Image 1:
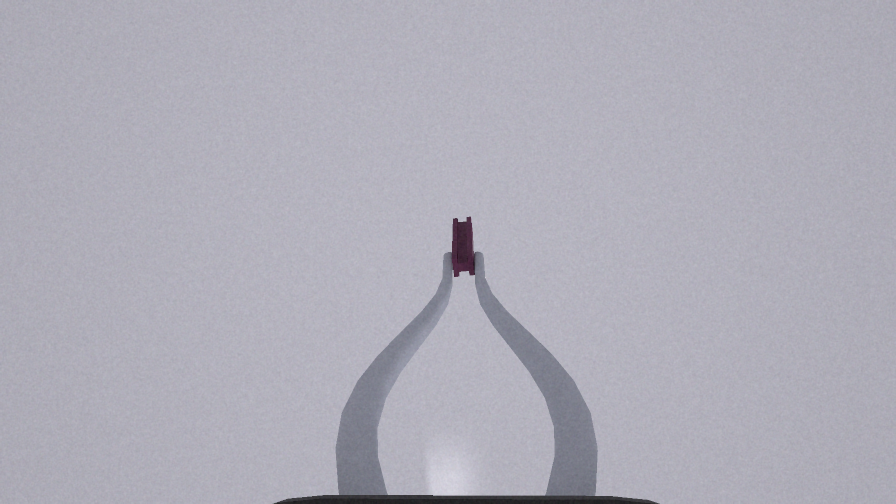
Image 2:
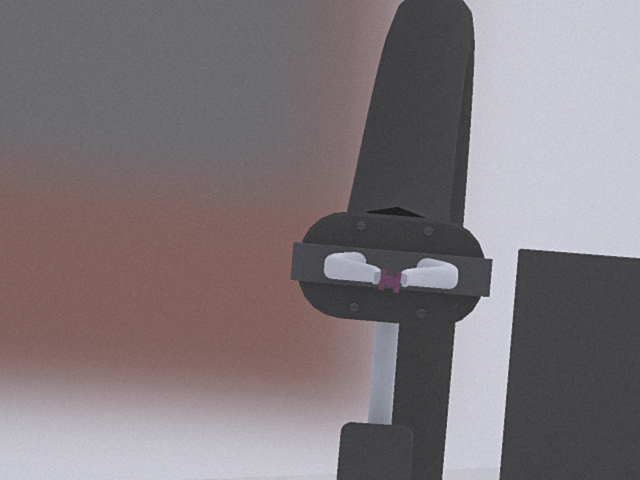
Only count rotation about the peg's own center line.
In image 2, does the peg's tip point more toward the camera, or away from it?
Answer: toward

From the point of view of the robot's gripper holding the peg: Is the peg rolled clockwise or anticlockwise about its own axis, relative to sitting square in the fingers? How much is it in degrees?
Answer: 6° anticlockwise

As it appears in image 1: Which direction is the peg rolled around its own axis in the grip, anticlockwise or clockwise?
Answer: anticlockwise
